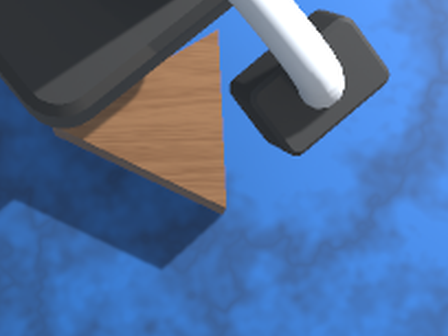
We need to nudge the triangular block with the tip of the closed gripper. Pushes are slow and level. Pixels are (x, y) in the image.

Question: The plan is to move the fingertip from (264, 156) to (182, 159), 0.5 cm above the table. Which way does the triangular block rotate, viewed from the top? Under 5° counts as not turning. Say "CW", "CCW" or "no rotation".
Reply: CW
